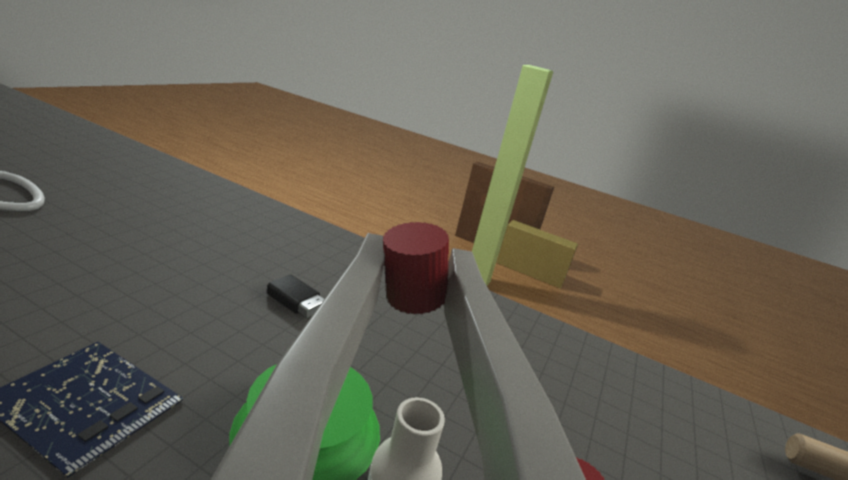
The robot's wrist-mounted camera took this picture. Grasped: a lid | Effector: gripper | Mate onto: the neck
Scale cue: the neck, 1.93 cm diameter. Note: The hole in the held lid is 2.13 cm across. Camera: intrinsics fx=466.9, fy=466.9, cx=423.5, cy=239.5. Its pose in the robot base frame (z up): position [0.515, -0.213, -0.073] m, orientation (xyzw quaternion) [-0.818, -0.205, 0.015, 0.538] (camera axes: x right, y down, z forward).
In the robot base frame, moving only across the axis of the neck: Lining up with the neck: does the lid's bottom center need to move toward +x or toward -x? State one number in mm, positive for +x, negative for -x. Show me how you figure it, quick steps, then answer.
Move to the right ≈ 13.4 mm, along [0.98, 0.22, 0.00]
Move further from the camera ≈ -28.0 mm, along [-0.22, 0.98, 0.00]
x: 13.4 × 0.98 + -28.0 × -0.22 = 19.3 mm
Answer: 19.3

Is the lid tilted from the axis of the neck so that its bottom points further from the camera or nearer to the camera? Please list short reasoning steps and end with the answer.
Bottom at (416, 294)
20 mm back along its center line: (416, 254)
If it were straight, that would be at (426, 253)
The difference has a component of 2.5 px nearer to the camera
At about 1.12 px/mm, that's 2.5 / 1.12 = 2.2 mm
Its top leans asin(2.2 / 20) = 6° that way, so its bottom points further from the camera
Answer: Further

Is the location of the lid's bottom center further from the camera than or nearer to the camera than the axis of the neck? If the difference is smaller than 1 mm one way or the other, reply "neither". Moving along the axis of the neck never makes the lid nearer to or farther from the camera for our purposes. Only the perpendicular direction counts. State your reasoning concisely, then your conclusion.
Bottom at (416, 294), neck at (421, 415)
Gap along the axis ≈ 36.7 mm
Pushed straight on, it lands at (401, 362)
Its miss has a component of 46.0 px further from the camera
Scale that way ≈ 1.65 px/mm
Offset = 46.0 / 1.65 = 27.9 mm
Answer: Further

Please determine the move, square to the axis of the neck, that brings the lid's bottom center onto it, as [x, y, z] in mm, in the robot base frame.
[19.2, -24.3, 0.0]

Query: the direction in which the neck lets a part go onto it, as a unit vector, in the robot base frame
[0.00, 0.00, -1.00]
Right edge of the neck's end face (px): (444, 421)
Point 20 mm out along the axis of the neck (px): (431, 376)
